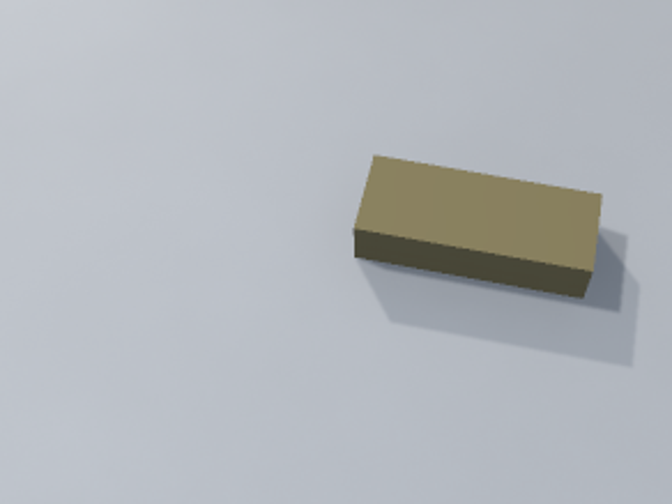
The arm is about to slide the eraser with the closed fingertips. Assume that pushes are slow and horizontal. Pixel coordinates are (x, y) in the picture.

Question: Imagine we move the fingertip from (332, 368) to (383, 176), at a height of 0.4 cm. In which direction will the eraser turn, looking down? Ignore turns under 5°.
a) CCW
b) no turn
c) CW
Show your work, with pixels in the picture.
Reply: In the picture, it goes mostly up.
The center of mass is at (477, 226). Projected to the push's height, it's at (476, 230).
The push's line passes left of the center of mass.
Pushing up, left of the center of mass, turns it clockwise.
Answer: c
